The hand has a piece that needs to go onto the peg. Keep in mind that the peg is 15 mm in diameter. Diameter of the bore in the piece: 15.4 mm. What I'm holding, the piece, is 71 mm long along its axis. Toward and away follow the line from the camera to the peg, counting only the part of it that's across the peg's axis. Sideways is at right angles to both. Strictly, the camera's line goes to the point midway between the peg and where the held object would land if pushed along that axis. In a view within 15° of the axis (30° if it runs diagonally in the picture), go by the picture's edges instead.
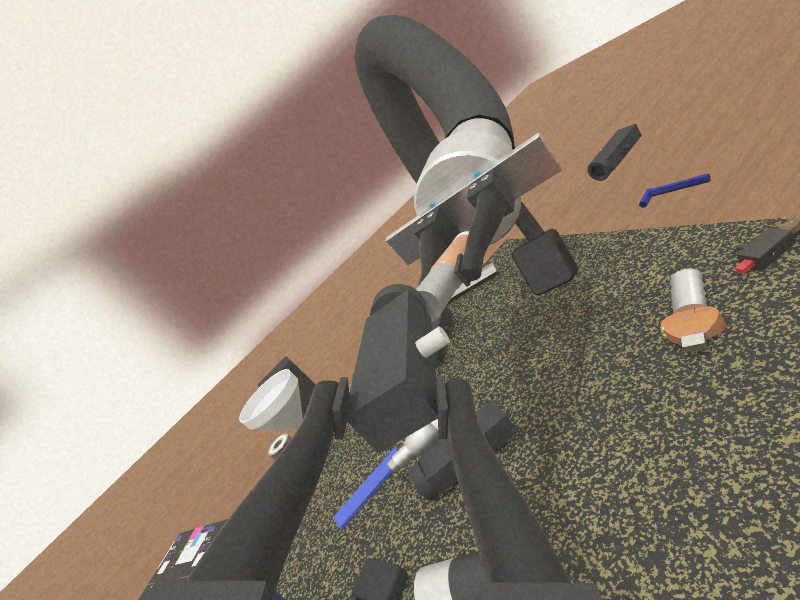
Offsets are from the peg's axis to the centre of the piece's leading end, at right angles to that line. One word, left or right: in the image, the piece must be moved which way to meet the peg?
right
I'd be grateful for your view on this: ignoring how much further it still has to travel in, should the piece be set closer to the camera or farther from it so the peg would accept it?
closer
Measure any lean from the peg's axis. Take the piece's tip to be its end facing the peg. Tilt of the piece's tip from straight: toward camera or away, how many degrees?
Away, 15°
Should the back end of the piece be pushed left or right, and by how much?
Left, 14°
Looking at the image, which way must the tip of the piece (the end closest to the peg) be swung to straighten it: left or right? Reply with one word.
right
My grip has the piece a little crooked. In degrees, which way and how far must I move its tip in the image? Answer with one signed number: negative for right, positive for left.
-14°
